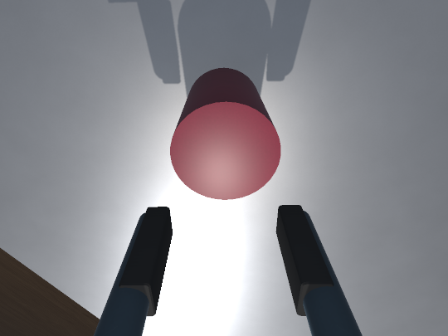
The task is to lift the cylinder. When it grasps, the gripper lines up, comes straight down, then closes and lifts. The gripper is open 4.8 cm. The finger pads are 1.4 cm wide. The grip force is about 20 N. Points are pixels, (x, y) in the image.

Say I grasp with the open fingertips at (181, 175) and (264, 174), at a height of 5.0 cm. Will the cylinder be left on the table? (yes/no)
yes
